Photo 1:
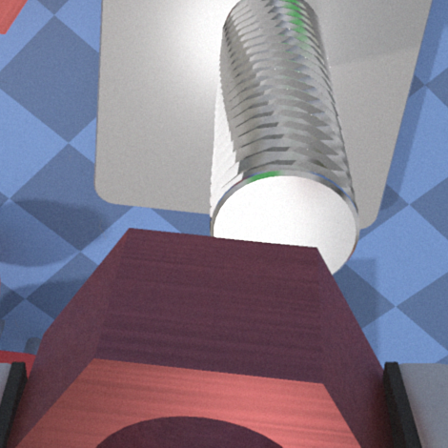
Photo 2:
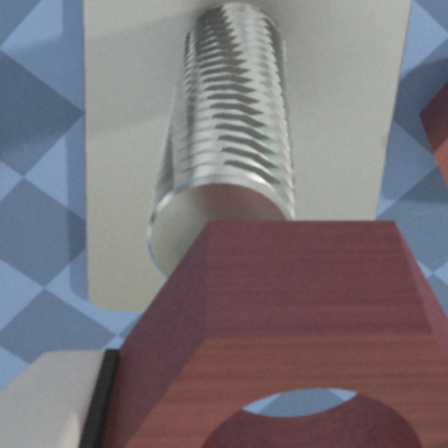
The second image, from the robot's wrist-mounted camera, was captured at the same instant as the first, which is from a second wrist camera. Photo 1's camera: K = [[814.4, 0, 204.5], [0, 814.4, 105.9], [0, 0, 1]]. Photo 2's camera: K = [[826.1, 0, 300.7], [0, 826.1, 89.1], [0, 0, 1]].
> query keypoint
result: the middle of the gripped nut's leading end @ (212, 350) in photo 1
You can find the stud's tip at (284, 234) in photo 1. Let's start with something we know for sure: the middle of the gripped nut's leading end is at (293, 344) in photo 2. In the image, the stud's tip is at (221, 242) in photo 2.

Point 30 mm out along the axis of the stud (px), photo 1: (297, 429)
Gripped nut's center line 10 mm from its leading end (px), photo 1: (204, 428)
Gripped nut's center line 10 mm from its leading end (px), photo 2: (301, 416)
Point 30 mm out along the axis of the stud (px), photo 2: (208, 432)
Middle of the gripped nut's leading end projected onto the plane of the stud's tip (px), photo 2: (288, 235)
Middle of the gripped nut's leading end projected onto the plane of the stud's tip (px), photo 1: (217, 237)
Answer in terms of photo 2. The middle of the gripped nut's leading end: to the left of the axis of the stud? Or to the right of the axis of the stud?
Right
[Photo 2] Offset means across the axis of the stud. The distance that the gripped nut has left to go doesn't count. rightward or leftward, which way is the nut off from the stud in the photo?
rightward
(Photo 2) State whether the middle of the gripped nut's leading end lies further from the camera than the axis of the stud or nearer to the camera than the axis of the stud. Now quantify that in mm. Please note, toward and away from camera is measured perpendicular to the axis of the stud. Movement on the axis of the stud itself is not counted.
Nearer, 1.0 mm
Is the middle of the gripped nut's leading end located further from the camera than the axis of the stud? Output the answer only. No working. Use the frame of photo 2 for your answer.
No
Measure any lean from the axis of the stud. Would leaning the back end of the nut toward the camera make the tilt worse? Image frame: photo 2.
Yes
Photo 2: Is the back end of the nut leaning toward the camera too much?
Yes
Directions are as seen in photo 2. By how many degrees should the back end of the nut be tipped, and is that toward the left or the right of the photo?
3°, toward the left.
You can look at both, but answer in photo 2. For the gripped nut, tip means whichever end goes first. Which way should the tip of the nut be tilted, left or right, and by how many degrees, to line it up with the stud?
Right, 3 degrees
